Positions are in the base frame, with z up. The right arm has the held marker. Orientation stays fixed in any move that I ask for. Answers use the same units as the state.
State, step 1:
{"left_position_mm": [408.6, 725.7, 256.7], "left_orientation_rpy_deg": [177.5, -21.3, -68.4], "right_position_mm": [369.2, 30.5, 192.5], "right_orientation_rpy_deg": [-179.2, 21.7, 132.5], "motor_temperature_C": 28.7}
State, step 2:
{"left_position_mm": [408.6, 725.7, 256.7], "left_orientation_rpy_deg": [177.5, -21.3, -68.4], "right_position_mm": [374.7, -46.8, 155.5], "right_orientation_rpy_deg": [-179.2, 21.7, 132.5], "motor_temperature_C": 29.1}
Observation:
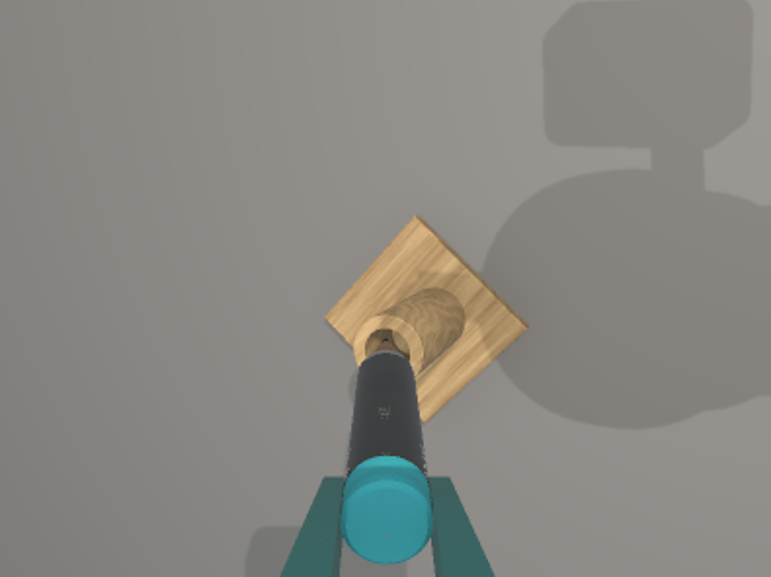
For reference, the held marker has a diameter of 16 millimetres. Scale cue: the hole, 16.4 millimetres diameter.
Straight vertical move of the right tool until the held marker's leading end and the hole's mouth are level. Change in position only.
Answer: [0.0, 0.0, -1.8]
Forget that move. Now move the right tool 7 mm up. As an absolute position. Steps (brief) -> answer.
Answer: Now at [374.7, -46.8, 155.5]
Move by [0.0, 0.0, 7.0]
x: 374.7 + 0.0 = 374.7
y: -46.8 + 0.0 = -46.8
z: 155.5 + 7.0 = 162.5
Answer: [374.7, -46.8, 162.5]
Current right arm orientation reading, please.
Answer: [-179.2, 21.7, 132.5]
